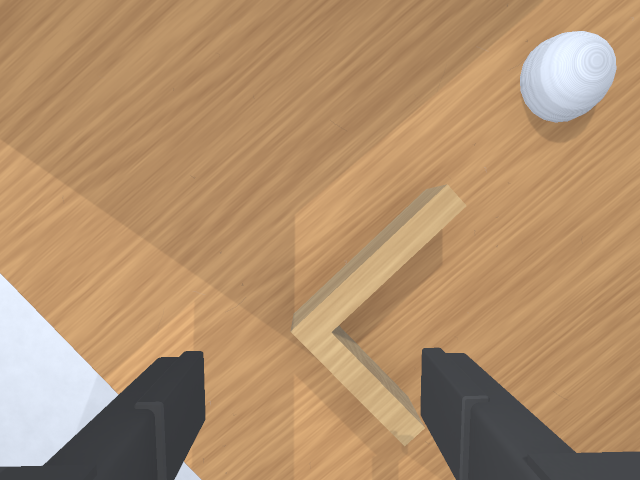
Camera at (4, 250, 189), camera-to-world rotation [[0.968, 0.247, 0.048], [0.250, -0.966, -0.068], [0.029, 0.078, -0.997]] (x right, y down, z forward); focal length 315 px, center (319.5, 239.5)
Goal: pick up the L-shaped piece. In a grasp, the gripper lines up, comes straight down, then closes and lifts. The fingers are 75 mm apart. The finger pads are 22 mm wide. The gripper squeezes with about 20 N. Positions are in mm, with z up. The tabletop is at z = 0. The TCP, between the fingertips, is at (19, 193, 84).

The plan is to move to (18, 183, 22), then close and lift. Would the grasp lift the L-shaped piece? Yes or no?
Yes

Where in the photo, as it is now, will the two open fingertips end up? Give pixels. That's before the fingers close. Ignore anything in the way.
(237, 342) and (375, 340)

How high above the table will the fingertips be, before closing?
22 mm
